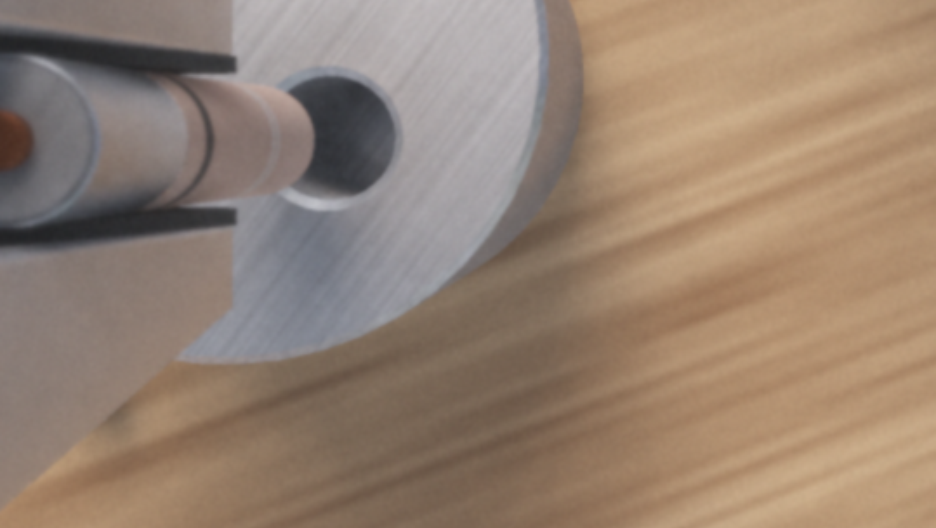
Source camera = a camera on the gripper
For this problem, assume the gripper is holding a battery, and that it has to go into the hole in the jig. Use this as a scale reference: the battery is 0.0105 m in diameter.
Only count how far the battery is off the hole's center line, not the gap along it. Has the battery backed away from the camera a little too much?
Yes
